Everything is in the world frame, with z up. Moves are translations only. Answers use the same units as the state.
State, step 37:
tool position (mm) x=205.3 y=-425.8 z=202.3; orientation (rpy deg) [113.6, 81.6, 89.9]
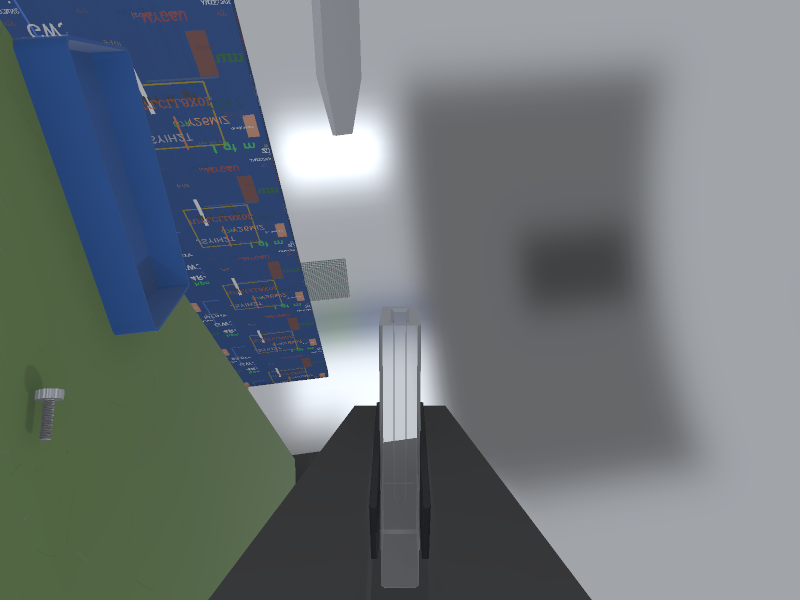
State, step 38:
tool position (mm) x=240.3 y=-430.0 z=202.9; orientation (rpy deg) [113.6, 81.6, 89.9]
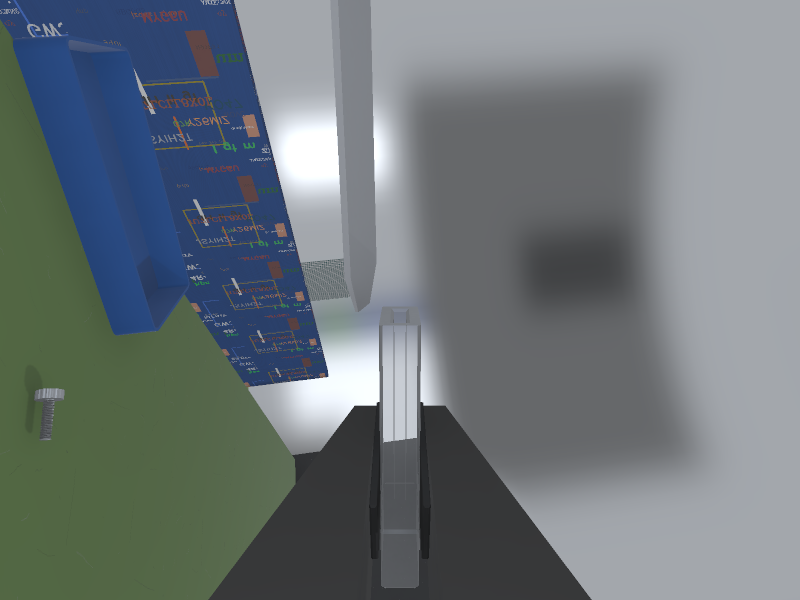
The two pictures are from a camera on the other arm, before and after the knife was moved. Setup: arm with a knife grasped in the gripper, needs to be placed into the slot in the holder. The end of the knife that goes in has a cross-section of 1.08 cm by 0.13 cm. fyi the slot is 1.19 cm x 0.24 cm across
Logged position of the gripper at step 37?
x=205.3 y=-425.8 z=202.3
